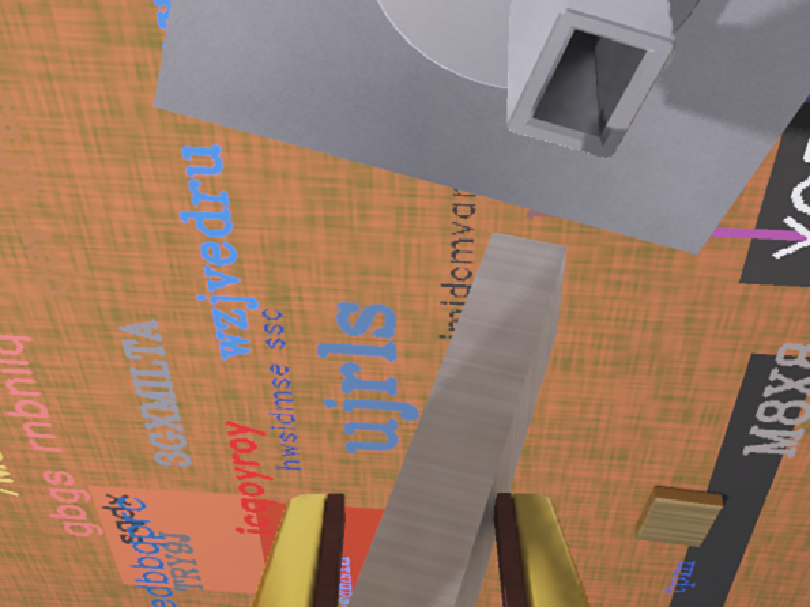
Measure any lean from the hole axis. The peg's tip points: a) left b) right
b

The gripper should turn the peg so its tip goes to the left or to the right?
So the tip goes to the left.

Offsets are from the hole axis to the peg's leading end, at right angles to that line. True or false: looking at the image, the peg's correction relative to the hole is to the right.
True

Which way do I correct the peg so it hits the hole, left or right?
right

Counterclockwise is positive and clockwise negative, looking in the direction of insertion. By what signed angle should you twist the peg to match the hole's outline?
-18°

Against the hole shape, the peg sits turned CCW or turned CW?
CCW

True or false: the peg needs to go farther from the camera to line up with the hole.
False

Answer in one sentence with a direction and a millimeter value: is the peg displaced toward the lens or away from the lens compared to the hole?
It is displaced 11 mm away from the lens.

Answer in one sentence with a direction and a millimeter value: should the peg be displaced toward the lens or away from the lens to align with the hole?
It should be displaced 11 mm toward the lens.

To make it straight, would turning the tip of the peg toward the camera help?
Yes

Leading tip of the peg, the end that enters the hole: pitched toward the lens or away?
Away

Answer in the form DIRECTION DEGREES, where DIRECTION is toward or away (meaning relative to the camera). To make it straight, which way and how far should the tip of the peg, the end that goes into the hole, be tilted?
toward 5
